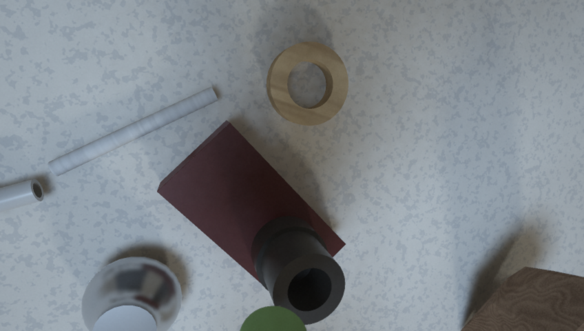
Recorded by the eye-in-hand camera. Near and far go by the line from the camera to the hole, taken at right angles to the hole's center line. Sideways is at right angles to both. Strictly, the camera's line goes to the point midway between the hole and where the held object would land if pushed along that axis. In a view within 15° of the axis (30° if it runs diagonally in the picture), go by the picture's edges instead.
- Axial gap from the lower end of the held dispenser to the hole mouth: 3 mm
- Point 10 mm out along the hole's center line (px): [319, 304]
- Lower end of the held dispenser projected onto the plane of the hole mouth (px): [277, 303]
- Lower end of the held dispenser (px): [279, 308]
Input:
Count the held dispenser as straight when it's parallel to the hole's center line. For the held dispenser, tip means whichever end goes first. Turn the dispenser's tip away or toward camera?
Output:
toward
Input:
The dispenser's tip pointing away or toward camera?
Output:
away
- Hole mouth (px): [309, 289]
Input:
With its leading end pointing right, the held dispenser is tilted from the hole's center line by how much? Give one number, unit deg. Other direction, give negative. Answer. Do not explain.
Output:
11
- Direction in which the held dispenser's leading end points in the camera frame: [0.04, 0.01, 1.00]
